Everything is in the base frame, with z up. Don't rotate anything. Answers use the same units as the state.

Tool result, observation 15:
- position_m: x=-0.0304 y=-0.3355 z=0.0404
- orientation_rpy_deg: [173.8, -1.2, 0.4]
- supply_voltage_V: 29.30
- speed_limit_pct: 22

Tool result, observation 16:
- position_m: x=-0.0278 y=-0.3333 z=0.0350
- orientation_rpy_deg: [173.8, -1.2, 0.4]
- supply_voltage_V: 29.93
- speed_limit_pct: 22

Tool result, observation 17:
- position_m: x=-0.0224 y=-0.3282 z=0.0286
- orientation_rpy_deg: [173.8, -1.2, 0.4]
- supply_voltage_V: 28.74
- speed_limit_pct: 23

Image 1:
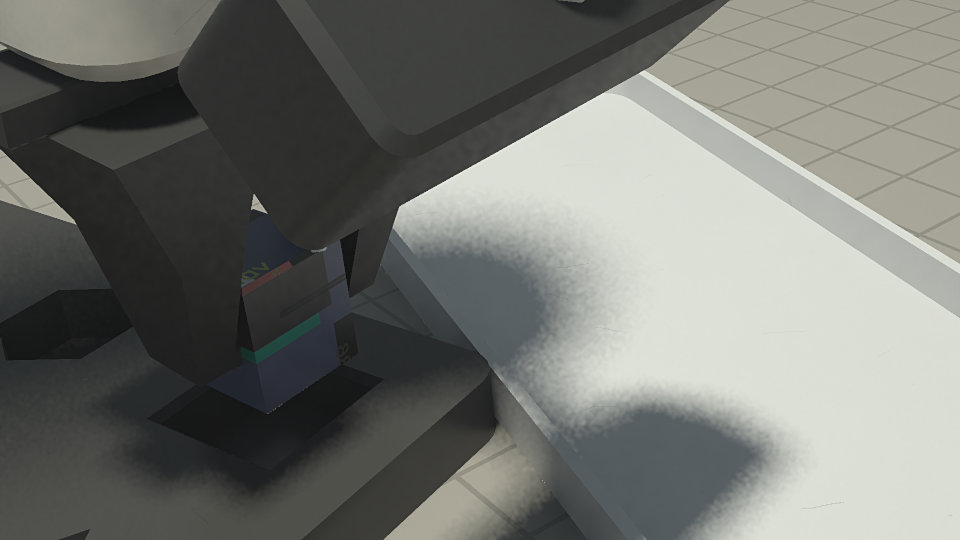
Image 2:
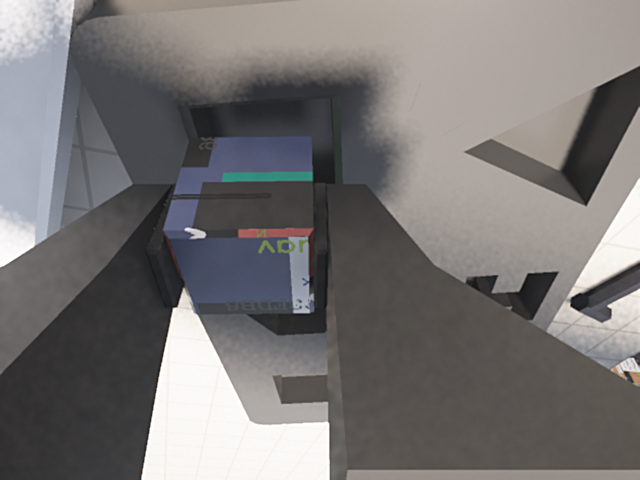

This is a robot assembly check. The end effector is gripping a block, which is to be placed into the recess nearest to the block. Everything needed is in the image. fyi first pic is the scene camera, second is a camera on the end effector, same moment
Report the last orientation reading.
[173.8, -1.2, 0.4]

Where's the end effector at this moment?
x=-0.0224 y=-0.3282 z=0.0286

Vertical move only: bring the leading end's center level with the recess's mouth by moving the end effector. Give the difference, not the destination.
x=0.0000 y=0.0000 z=-0.0056

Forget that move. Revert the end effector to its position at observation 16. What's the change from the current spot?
x=-0.0054 y=-0.0051 z=0.0064
